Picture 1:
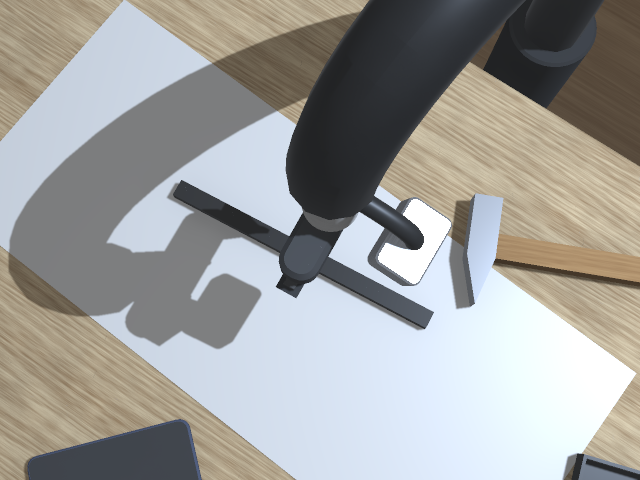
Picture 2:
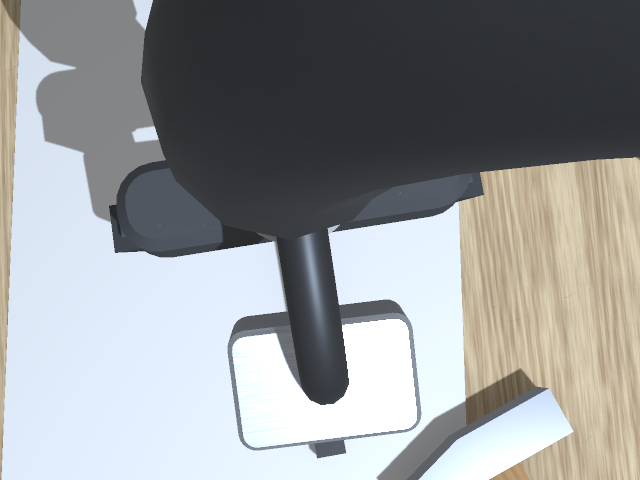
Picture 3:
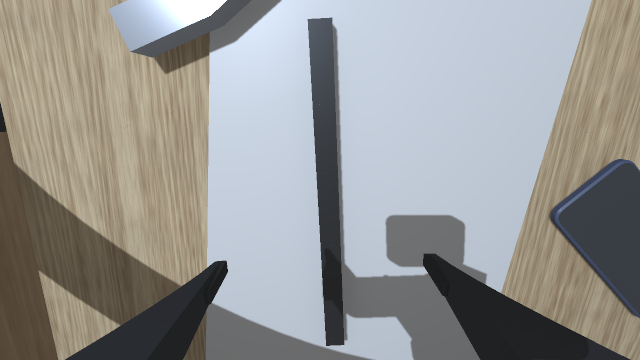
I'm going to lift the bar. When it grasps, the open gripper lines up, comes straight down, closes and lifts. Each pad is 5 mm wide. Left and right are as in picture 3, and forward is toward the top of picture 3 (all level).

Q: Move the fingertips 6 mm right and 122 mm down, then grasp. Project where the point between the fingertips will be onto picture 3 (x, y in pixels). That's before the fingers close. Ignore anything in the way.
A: [329, 178]

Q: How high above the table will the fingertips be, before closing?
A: 20 mm

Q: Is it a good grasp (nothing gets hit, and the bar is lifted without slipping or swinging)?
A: No
